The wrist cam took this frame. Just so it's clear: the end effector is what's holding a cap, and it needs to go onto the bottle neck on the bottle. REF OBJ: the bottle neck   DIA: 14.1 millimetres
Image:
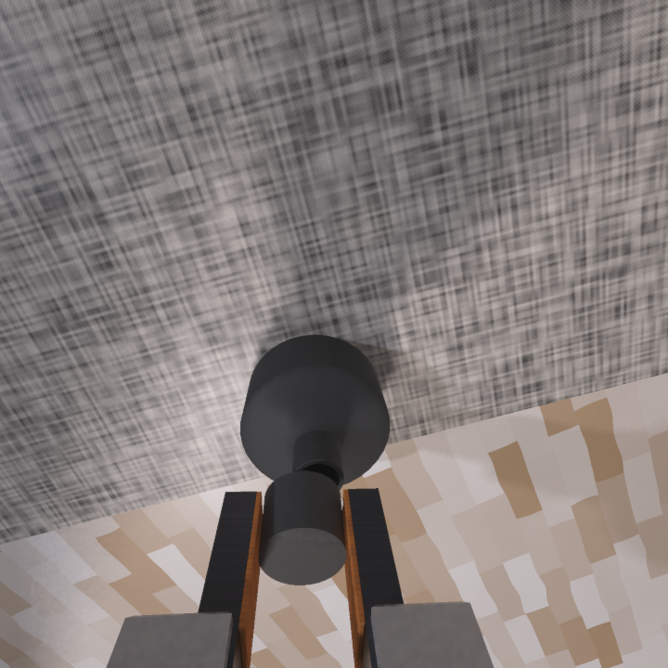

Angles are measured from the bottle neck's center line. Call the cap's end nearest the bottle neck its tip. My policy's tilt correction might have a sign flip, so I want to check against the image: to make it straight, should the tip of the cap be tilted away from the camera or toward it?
The tip should be tilted away from the camera.
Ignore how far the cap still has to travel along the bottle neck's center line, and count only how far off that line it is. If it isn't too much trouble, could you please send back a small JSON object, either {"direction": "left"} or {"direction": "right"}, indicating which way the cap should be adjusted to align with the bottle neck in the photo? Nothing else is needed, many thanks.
{"direction": "right"}
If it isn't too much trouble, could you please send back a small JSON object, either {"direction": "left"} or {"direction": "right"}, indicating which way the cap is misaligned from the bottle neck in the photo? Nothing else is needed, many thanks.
{"direction": "left"}
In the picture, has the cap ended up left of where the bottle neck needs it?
Yes
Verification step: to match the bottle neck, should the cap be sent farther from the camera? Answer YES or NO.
NO
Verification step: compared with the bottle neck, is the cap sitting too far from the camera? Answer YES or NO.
YES
